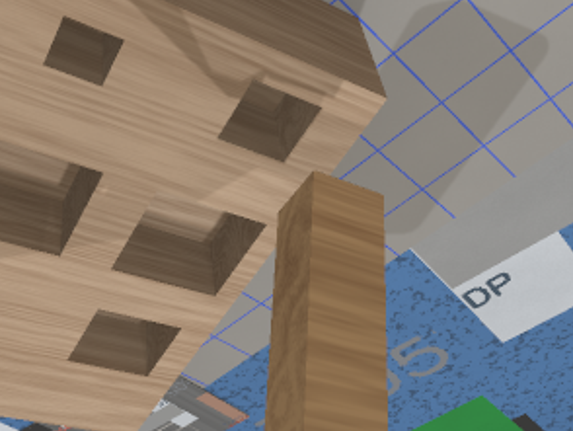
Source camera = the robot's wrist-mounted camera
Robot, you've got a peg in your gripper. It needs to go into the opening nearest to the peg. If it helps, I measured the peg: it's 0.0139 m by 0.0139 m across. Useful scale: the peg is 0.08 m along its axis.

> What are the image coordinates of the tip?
x=330, y=199

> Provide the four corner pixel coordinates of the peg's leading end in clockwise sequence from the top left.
x=316, y=170, x=376, y=192, x=343, y=225, x=285, y=206

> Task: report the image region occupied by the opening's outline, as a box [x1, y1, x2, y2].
[217, 80, 322, 163]

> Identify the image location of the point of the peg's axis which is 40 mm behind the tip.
x=325, y=409

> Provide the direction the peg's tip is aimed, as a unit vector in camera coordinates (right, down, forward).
[0.02, -0.85, 0.52]

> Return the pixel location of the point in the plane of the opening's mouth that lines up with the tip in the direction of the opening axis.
x=306, y=103

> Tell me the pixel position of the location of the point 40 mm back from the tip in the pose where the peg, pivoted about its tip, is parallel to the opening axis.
x=376, y=383

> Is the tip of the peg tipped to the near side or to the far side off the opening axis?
Near side

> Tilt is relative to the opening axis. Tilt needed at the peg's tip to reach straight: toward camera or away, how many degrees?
Away, 8°

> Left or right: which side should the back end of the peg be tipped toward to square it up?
Right

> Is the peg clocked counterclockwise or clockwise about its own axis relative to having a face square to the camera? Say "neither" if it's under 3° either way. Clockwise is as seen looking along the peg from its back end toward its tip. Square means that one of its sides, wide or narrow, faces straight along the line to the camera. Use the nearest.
Clockwise

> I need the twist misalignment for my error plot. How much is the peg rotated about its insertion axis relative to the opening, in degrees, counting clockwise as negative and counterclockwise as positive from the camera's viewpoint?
4°

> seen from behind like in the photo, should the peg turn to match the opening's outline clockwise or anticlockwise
clockwise

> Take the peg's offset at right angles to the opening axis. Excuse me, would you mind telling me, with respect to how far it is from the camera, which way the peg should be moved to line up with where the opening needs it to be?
Farther from the camera

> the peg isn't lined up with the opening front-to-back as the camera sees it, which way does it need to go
back, away from the camera

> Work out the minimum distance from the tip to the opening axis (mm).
9 mm
